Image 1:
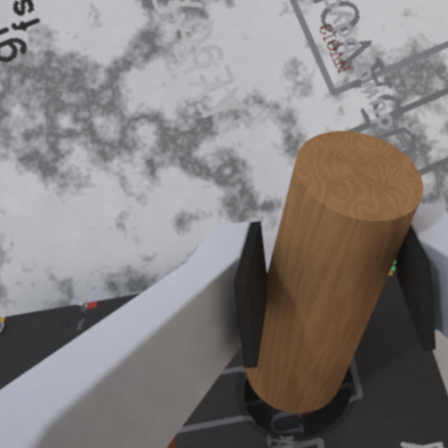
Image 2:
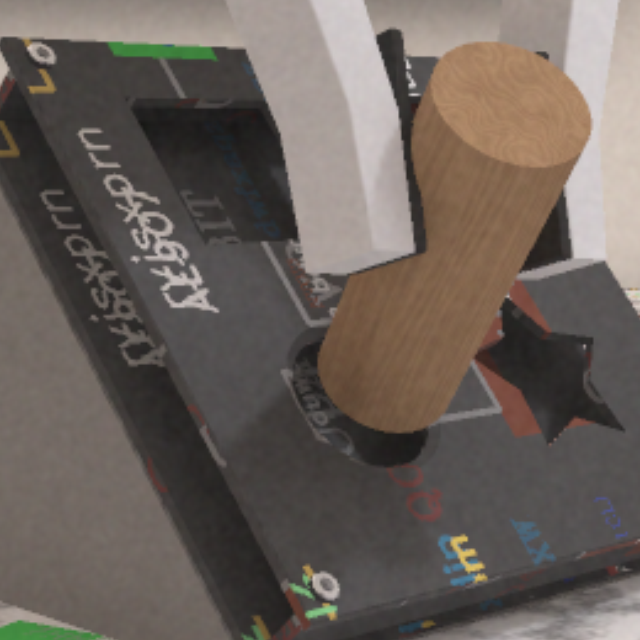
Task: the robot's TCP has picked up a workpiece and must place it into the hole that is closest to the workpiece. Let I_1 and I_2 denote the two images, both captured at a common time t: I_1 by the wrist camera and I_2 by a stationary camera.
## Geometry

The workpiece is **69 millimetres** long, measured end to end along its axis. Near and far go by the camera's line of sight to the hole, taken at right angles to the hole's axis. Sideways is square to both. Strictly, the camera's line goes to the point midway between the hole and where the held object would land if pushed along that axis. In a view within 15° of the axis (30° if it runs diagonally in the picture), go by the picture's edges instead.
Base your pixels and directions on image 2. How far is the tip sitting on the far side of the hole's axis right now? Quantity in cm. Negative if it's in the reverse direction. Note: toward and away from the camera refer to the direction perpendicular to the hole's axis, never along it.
0.00
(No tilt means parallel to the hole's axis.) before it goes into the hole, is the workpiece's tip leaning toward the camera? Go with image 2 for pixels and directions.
no
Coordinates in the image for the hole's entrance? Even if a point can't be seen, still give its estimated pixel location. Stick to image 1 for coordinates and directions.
x=297, y=381
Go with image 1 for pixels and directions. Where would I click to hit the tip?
x=294, y=366
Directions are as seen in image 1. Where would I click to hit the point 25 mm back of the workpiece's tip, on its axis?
x=314, y=308
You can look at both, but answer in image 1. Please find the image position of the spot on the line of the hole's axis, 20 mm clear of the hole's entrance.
x=289, y=335
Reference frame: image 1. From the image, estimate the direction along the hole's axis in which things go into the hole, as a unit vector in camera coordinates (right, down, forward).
[0.07, 0.80, 0.60]
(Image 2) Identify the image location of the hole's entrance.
x=365, y=397
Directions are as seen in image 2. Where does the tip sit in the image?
x=385, y=374
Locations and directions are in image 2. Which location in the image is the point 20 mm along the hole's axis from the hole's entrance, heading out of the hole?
x=423, y=332
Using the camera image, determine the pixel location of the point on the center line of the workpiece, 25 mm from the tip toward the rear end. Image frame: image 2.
x=426, y=288
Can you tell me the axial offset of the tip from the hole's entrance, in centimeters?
0.71 cm
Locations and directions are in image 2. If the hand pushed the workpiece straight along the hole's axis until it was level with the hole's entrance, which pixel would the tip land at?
x=365, y=397
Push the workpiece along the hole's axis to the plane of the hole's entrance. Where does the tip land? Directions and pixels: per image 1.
x=297, y=381
